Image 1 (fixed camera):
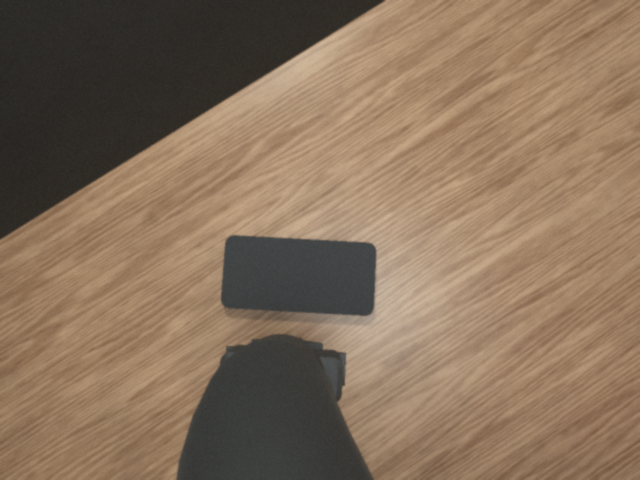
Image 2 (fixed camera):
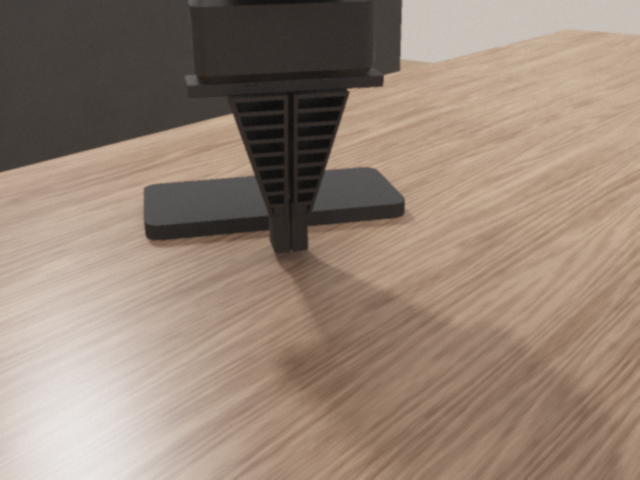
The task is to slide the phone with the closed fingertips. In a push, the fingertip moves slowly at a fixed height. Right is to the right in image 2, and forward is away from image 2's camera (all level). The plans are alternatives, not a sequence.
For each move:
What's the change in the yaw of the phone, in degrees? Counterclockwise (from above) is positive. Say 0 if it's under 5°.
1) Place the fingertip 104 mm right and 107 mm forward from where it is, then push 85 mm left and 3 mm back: 11
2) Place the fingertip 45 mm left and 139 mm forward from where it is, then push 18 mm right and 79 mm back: 18
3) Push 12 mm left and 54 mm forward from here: 0
